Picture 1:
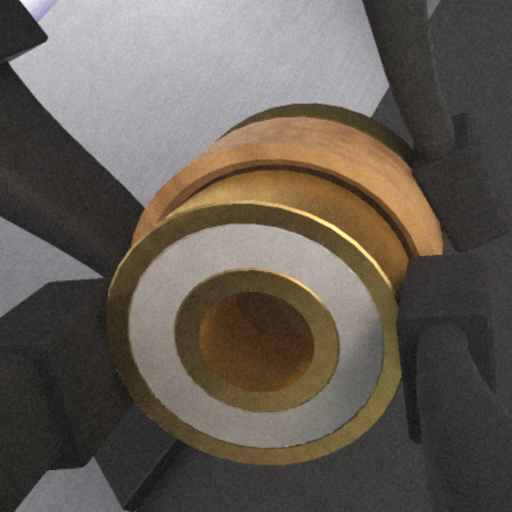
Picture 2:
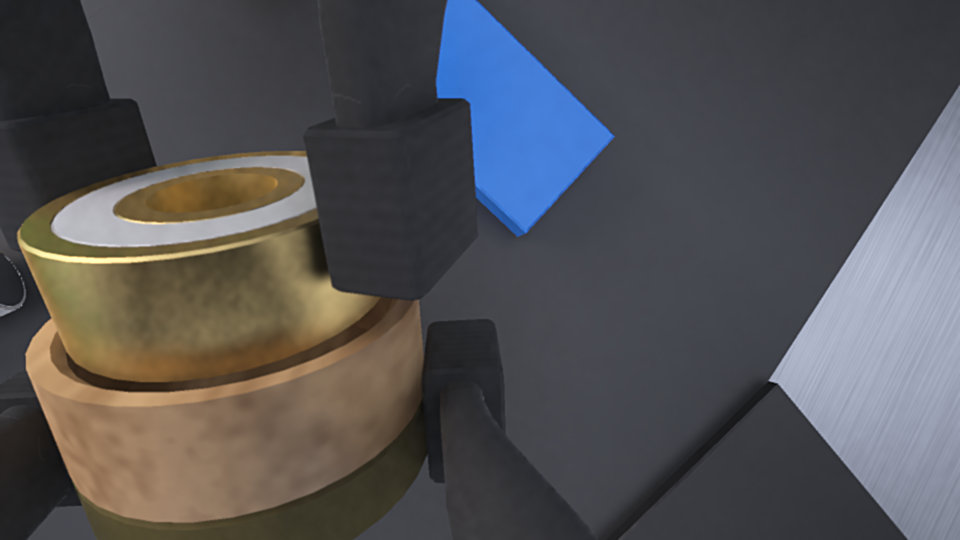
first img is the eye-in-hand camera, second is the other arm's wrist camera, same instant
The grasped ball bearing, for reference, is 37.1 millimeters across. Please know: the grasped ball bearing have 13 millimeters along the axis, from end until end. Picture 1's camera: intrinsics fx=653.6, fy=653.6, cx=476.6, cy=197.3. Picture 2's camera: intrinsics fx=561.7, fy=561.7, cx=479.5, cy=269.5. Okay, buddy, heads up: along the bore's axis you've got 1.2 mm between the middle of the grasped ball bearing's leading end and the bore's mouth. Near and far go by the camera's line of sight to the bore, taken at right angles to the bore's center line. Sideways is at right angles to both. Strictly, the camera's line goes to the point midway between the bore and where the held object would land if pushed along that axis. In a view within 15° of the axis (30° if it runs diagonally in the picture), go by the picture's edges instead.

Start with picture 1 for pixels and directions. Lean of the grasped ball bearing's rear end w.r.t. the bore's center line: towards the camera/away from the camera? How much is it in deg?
towards, 3°
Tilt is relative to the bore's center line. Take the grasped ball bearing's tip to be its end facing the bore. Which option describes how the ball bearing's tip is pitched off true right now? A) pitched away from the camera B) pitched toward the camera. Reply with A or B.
A
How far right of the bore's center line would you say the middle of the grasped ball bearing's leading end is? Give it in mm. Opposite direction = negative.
0
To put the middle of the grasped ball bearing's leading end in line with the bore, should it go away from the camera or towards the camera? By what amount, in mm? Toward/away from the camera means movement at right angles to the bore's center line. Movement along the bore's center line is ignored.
0 mm
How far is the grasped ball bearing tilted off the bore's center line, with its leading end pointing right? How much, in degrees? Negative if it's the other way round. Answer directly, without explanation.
2
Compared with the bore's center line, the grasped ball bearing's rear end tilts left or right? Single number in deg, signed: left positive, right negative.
2
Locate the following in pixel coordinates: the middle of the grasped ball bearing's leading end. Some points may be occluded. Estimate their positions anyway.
(285, 295)
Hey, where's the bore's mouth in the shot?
(287, 291)
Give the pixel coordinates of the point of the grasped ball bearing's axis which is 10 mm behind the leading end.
(264, 331)
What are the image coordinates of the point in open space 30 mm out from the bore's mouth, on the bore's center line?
(214, 439)
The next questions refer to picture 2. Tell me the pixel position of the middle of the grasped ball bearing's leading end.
(240, 290)
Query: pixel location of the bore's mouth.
(242, 299)
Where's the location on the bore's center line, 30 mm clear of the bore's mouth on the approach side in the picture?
(184, 42)
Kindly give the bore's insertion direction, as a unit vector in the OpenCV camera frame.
[0.04, 0.92, 0.39]
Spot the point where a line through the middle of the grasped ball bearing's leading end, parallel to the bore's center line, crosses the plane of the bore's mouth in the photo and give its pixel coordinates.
(242, 299)
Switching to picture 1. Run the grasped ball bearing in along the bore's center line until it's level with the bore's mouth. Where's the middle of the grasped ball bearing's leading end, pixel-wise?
(287, 291)
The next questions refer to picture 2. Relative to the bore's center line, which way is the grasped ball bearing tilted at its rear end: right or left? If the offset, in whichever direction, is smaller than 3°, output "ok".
ok
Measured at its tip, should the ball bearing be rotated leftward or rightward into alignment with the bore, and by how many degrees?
Leftward, 2°
